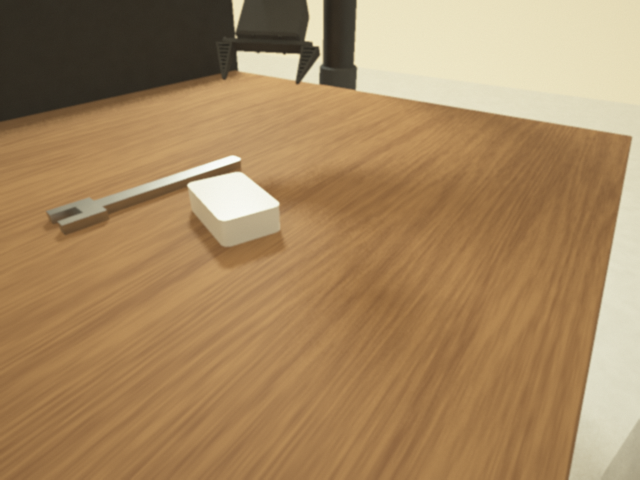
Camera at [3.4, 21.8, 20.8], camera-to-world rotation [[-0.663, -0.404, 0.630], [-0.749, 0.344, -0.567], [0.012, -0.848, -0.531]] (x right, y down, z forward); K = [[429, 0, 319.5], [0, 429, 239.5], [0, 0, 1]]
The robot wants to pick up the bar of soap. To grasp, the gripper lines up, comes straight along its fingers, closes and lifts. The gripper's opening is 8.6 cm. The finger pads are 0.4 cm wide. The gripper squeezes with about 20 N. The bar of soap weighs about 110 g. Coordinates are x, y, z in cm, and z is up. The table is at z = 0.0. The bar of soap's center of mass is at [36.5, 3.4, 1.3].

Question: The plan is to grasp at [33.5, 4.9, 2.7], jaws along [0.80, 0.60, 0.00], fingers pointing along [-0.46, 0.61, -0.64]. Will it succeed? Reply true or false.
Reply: false
